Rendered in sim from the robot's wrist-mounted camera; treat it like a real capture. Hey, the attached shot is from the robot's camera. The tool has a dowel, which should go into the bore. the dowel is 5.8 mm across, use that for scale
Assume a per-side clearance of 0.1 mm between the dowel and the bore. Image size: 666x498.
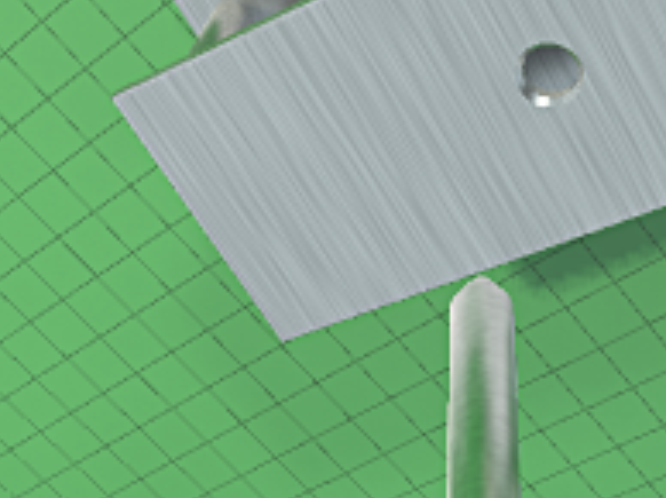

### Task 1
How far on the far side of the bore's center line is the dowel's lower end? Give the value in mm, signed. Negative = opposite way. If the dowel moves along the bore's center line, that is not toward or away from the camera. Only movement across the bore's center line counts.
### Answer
0

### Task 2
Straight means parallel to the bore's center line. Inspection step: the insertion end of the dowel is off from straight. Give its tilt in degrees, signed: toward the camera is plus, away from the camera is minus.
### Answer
-4°

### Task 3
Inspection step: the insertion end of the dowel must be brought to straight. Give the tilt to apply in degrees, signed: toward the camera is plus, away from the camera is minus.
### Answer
4°

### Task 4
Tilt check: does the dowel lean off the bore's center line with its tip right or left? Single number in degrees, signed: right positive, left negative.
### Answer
-11

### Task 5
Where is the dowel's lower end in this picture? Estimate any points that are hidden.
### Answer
(481, 288)

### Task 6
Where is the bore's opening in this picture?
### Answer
(549, 75)

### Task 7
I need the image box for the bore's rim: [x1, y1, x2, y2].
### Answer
[520, 49, 577, 101]

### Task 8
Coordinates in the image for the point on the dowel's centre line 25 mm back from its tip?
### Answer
(484, 468)

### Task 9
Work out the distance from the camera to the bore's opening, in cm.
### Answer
19.3 cm

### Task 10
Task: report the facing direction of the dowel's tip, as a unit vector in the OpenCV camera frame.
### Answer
[0.06, -0.72, 0.69]

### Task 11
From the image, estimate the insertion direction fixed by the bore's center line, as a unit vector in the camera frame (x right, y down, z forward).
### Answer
[0.26, -0.72, 0.64]

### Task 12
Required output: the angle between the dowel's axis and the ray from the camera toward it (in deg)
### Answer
35°

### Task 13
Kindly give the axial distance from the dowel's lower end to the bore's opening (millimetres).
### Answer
38 mm

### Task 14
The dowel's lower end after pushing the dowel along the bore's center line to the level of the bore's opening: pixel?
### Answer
(549, 75)

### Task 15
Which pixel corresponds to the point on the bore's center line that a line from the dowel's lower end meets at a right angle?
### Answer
(480, 288)

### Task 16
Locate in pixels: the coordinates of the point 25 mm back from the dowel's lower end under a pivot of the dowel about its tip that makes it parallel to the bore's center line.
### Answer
(422, 468)

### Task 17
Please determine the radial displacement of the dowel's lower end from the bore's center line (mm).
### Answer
0 mm
